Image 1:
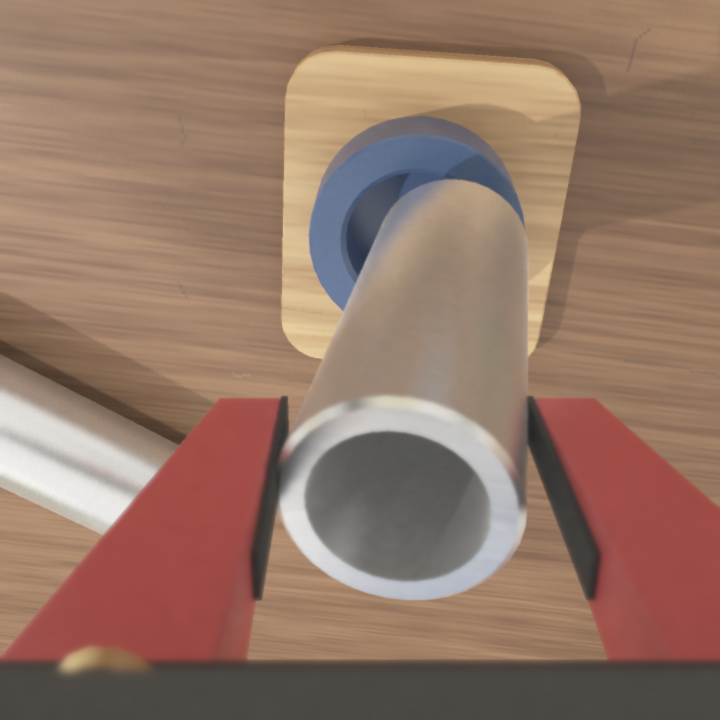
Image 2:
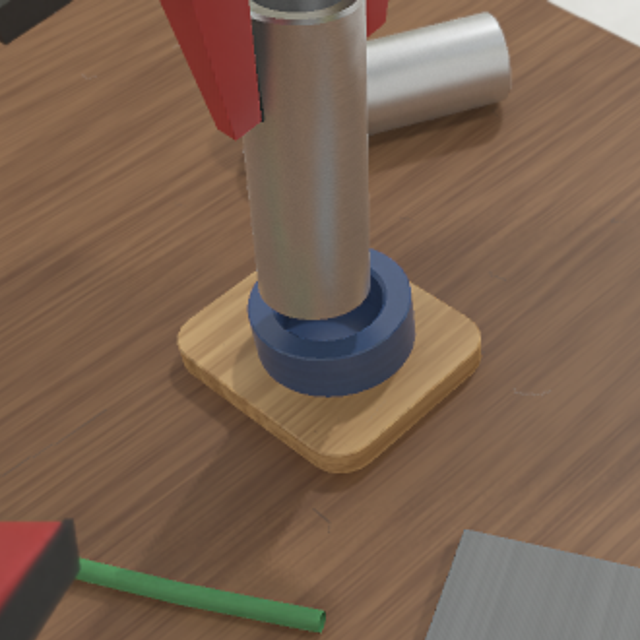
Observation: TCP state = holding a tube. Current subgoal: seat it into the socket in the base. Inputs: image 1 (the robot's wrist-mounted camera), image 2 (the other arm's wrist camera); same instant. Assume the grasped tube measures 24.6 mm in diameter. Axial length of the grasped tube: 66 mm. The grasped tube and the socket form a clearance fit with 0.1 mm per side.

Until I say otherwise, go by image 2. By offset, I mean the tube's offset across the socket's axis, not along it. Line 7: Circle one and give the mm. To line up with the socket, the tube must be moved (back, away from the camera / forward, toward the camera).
Back, away from the camera, 5.5 mm

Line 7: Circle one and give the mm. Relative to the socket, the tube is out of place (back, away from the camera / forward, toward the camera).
Forward, toward the camera, 5.5 mm

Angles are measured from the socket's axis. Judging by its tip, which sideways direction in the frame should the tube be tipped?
Right

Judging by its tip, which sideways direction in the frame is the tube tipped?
Left

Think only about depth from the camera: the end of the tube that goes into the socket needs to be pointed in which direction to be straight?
Away from the camera

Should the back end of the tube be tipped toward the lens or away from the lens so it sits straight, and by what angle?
Toward the lens, 4.6°

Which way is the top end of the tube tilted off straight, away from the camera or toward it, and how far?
Away from the camera, 4.6 degrees

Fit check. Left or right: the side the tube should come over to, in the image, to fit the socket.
Right

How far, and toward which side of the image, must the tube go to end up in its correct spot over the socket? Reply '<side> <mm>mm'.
right 2.6mm

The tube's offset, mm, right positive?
-2.6 mm
